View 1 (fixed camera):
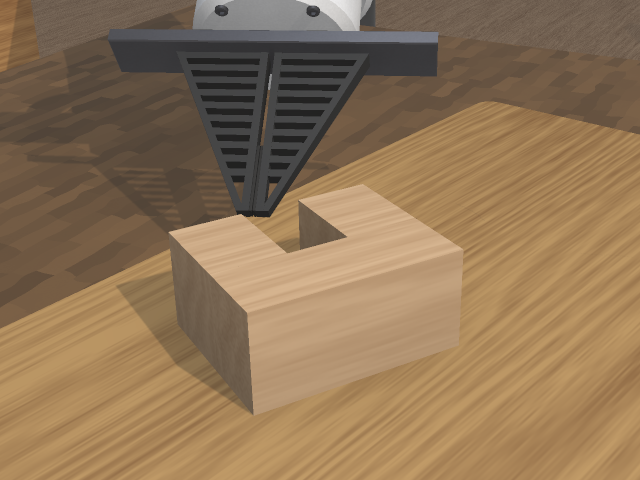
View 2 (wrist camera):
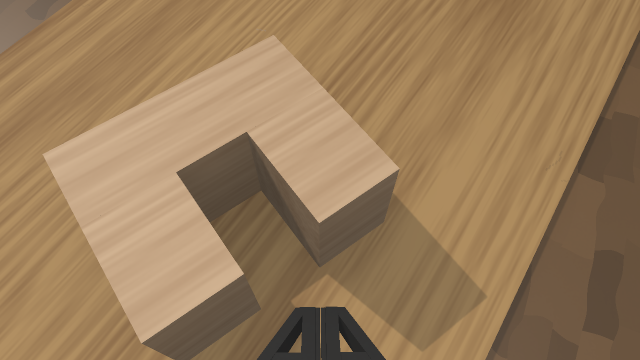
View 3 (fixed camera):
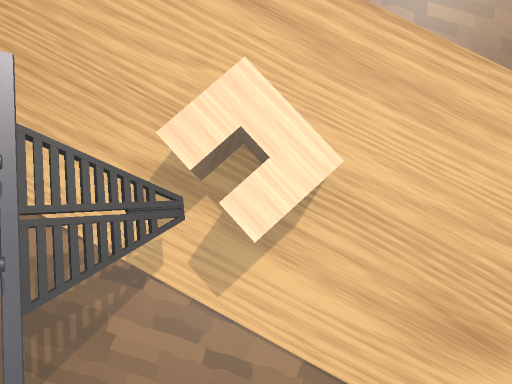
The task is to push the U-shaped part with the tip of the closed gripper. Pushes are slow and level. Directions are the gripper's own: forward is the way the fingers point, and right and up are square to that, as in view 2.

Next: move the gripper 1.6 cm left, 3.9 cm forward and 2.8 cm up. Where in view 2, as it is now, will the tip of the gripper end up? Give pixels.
(262, 146)

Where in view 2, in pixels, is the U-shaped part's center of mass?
(226, 185)

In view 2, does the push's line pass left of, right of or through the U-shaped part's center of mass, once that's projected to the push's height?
Right of it

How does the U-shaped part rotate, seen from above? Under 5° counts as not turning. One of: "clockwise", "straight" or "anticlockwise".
anticlockwise
